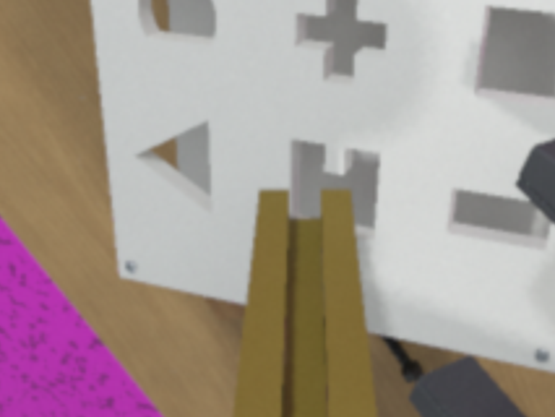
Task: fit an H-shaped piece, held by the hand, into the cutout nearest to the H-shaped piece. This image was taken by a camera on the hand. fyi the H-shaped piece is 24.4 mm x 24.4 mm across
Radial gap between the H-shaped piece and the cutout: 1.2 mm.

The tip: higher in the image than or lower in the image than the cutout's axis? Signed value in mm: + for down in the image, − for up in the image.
3
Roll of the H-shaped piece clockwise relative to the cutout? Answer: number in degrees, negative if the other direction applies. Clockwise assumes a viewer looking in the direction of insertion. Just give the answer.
-2
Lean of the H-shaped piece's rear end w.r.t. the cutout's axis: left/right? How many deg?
Right, 21 deg
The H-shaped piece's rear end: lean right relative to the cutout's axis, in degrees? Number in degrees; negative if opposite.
21
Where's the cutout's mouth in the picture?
[333, 190]
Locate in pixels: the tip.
[304, 230]
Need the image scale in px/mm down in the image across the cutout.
3.3
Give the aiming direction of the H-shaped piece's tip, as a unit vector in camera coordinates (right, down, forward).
[0.00, -0.54, 0.84]
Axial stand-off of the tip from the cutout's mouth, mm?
22 mm
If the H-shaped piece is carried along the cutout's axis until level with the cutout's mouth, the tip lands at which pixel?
[331, 201]
